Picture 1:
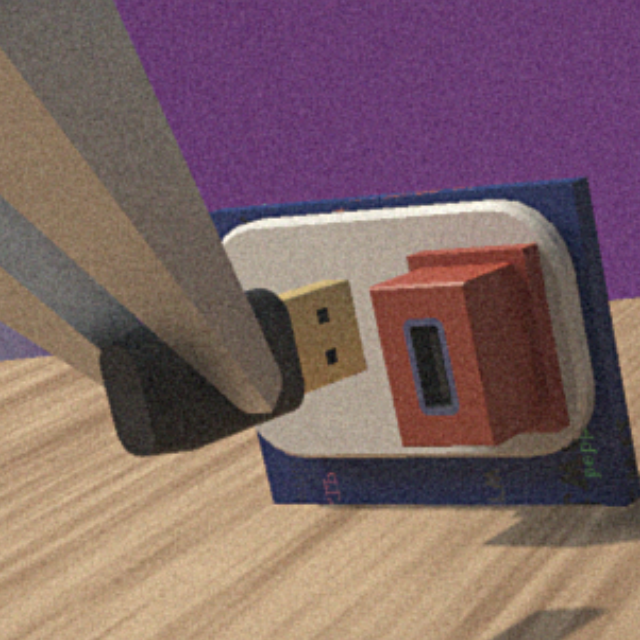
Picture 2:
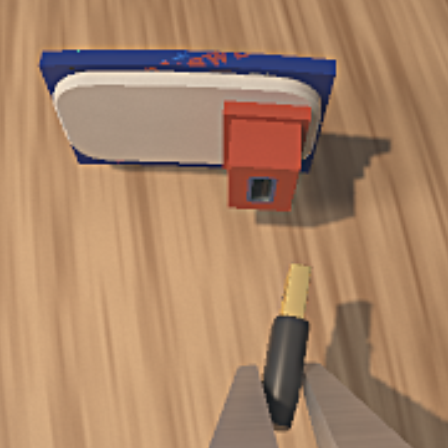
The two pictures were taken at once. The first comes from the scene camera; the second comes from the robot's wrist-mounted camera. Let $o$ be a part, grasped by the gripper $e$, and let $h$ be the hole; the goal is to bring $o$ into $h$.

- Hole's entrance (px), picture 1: (431, 367)
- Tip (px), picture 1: (346, 324)
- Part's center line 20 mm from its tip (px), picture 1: (226, 366)
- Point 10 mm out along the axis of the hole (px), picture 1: (389, 386)
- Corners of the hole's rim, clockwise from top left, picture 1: (408, 326), (437, 325), (453, 407), (426, 408)
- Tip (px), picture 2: (298, 273)
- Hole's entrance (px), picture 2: (261, 190)
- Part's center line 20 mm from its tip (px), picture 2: (284, 360)
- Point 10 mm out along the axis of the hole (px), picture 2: (259, 226)
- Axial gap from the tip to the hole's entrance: 26.2 mm
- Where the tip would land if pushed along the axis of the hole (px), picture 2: (300, 169)
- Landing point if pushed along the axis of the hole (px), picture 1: (462, 279)
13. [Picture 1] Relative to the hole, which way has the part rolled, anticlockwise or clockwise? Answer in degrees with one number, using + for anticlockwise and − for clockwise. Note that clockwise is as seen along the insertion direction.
-1
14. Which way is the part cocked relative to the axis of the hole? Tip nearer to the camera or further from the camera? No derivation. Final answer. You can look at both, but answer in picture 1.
Nearer
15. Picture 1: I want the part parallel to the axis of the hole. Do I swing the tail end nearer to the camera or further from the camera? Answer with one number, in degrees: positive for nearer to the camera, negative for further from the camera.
+7
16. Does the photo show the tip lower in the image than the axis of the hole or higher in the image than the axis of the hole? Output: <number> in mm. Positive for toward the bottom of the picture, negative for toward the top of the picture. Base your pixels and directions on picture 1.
-9.7
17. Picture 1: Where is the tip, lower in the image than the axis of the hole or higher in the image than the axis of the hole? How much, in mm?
9.7 mm higher
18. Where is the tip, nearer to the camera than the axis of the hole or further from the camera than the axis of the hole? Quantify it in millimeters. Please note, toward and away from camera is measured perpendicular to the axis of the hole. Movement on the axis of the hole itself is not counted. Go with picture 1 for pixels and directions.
11.7 mm nearer
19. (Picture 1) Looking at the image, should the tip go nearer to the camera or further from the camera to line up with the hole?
Further
